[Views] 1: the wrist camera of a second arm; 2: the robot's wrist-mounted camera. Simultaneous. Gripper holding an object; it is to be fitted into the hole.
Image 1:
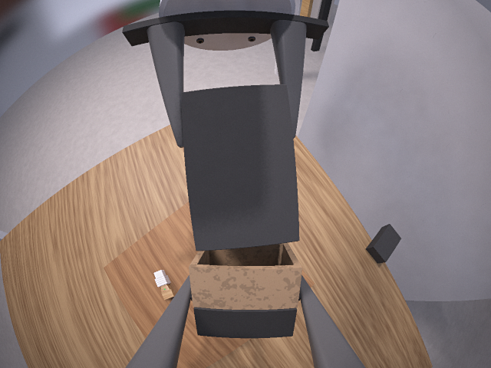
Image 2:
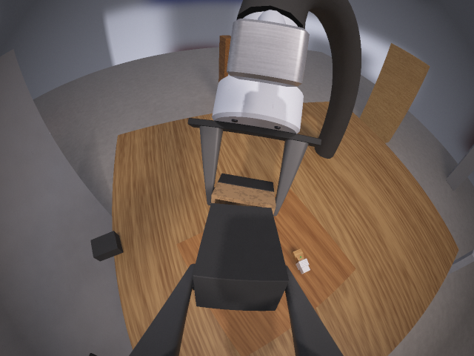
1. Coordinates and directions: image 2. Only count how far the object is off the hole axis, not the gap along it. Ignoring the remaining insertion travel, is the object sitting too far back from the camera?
No.
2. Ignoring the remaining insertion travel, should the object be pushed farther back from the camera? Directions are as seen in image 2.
Yes.
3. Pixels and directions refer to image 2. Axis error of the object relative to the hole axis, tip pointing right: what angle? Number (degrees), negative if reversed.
-5
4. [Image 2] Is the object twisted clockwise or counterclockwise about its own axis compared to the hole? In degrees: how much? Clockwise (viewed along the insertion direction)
3° counterclockwise
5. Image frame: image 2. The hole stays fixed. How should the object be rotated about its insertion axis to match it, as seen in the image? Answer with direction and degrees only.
clockwise 3 degrees
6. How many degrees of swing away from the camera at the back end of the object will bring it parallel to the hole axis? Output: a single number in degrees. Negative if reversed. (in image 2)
2
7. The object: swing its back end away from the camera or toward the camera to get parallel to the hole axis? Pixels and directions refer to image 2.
away
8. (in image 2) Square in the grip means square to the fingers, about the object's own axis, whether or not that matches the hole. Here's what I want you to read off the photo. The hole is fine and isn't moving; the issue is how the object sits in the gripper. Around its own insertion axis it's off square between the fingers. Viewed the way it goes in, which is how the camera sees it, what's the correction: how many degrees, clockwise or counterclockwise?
5 degrees counterclockwise
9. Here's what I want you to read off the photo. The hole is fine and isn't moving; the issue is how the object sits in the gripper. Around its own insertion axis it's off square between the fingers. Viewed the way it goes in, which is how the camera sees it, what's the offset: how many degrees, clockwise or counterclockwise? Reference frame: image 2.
5 degrees clockwise
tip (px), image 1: (246, 236)
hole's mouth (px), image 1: (245, 253)
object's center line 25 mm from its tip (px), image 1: (241, 185)
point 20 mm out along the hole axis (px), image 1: (245, 217)
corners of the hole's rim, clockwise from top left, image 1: (208, 243), (283, 243), (294, 265), (197, 264)
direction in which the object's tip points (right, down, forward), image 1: [0.09, 0.99, 0.08]
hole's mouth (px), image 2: (240, 219)
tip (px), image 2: (239, 221)
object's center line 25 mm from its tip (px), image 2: (239, 243)
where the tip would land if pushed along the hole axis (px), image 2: (241, 213)
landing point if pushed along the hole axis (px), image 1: (246, 258)
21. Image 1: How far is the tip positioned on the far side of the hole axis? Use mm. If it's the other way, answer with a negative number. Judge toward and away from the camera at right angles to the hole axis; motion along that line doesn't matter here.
-6
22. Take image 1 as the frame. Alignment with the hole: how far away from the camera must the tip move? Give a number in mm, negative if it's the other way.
6
